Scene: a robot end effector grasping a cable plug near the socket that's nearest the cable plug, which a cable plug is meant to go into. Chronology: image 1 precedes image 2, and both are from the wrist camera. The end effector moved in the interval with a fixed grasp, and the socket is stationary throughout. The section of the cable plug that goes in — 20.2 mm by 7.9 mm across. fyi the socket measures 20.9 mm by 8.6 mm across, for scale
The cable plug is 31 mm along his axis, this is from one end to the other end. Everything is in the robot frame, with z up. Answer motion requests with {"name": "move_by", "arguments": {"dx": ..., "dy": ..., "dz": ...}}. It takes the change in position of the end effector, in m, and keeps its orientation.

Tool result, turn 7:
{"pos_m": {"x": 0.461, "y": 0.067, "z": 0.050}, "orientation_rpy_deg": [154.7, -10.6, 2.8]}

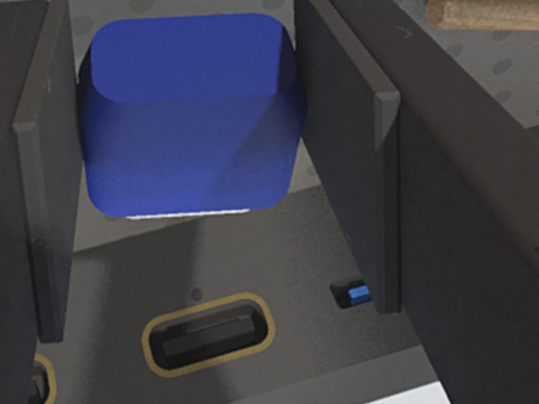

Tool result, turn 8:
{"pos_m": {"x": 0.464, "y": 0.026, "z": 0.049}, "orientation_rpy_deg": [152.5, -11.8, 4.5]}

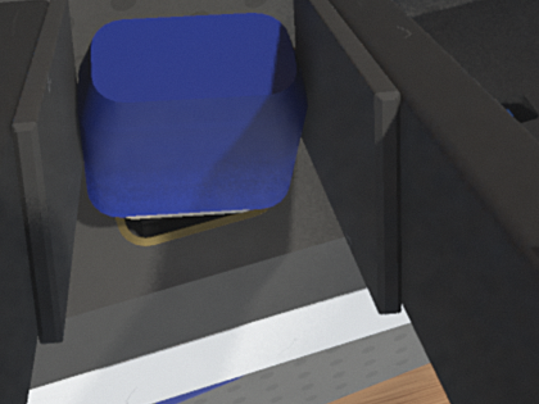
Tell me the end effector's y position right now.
0.026 m

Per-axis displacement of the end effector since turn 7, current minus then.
{"x": 0.003, "y": -0.041, "z": -0.001}
